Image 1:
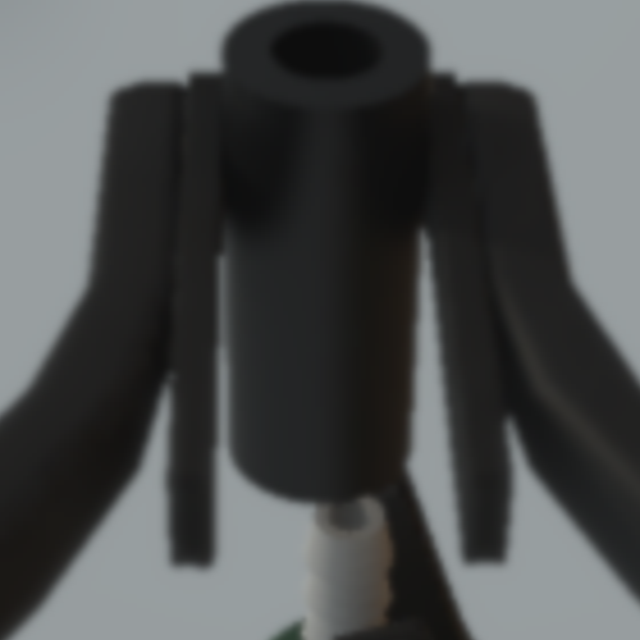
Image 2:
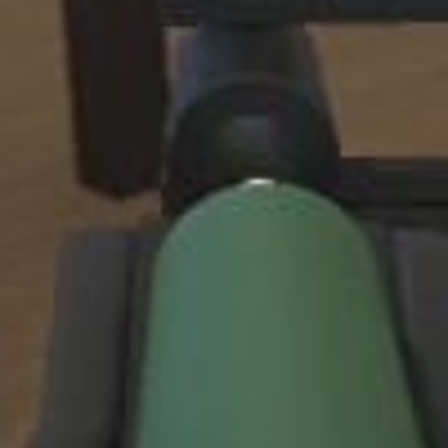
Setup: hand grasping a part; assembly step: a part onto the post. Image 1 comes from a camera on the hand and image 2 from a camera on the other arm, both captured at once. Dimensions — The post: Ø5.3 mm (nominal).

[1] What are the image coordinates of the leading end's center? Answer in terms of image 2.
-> (252,162)

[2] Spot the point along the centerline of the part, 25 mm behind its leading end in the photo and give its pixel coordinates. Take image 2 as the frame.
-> (246,75)

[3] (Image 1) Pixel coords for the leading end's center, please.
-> (320,445)

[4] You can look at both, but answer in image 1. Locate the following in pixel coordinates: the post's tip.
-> (348,515)

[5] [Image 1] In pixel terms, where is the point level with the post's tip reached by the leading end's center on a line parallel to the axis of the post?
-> (319,512)

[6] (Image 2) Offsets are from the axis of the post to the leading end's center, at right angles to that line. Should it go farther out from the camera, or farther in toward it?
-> Farther out from the camera, 1.7 mm.

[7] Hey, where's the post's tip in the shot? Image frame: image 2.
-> (259,214)

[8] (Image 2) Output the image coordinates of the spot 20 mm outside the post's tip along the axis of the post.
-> (253,132)

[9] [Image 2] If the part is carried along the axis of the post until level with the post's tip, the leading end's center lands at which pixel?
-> (254,185)

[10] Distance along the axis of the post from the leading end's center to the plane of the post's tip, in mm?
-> 5.4 mm

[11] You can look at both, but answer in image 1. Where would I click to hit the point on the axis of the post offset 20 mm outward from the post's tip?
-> (356,244)

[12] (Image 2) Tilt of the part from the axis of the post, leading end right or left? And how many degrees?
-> 0°
